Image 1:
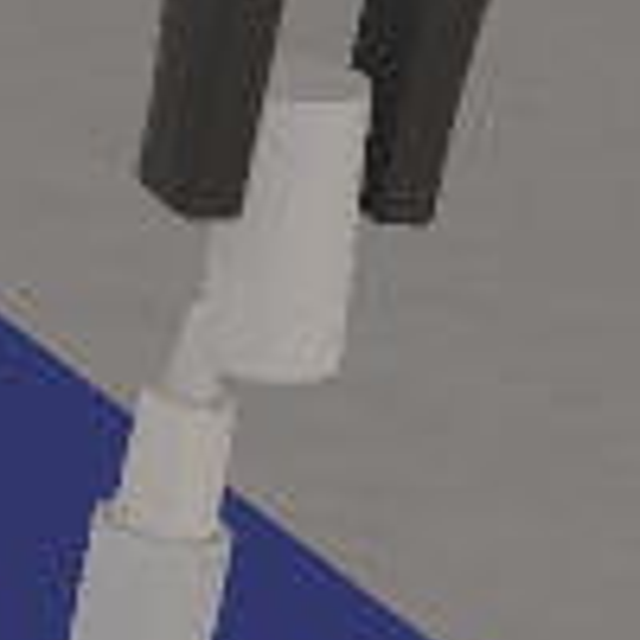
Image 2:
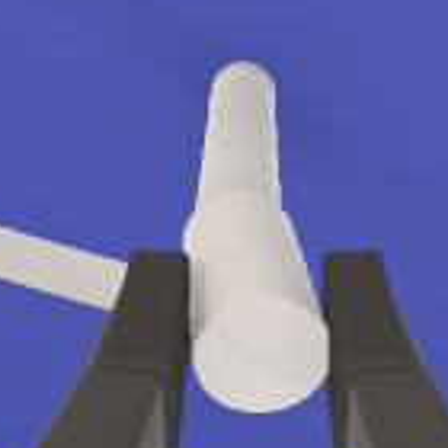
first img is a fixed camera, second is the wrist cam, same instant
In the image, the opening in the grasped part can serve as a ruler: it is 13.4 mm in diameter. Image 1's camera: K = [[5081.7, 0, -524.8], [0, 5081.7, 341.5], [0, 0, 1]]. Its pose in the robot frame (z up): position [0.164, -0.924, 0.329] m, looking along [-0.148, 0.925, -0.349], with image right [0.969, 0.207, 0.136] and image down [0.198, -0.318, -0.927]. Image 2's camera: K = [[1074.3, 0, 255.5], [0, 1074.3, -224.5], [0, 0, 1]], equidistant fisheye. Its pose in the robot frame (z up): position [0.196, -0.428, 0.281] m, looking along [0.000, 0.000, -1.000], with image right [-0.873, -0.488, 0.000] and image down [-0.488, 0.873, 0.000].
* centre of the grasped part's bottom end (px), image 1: [268, 356]
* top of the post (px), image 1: [207, 305]
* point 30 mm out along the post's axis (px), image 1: [256, 64]
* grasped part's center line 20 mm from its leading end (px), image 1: [287, 193]
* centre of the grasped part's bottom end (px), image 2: [238, 240]
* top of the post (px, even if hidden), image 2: [232, 345]
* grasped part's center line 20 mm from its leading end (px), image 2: [252, 304]
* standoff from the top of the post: 1 mm
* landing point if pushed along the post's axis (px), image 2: [238, 238]
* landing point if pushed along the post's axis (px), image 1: [267, 364]

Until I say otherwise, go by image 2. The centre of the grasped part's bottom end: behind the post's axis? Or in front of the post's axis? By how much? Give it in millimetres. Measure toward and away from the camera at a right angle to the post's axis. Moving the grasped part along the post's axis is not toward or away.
18 mm in front

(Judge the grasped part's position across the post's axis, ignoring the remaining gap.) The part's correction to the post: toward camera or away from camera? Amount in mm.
Away from camera, 18 mm.

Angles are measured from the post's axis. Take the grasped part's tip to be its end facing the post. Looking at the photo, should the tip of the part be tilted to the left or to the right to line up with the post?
To the right.
